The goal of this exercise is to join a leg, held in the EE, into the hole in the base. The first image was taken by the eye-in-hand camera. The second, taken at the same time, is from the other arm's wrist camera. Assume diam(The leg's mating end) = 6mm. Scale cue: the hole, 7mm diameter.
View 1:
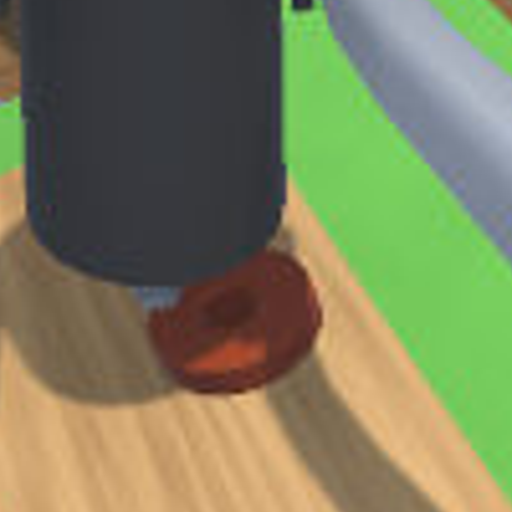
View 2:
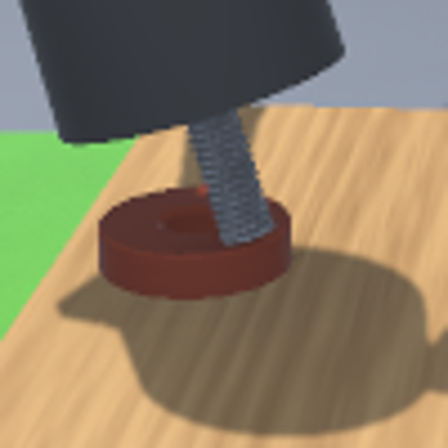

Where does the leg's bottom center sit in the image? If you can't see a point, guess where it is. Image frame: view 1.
[157, 294]
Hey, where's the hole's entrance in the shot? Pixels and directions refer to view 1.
[227, 305]
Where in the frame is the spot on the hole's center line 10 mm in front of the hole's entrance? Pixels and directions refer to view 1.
[202, 249]
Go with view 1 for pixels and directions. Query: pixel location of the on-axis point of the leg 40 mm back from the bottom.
[150, 31]
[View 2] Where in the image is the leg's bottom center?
[248, 234]
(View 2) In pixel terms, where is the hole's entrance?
[194, 218]
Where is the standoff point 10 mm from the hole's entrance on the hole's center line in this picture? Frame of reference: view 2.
[191, 130]
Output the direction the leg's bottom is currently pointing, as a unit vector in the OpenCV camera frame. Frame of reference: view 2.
[0.27, 0.94, 0.20]
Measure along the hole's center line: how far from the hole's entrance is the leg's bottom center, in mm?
1.0 mm
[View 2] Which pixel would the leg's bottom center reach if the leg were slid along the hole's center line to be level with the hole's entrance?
[248, 242]
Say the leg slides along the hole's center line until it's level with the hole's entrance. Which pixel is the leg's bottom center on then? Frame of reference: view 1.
[160, 299]
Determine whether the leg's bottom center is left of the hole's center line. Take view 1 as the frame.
yes
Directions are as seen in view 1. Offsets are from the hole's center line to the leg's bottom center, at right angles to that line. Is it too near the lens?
No
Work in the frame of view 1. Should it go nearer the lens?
Yes
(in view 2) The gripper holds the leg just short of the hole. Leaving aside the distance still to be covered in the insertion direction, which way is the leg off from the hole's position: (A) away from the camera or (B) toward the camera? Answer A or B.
B
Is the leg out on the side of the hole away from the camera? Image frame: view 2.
No
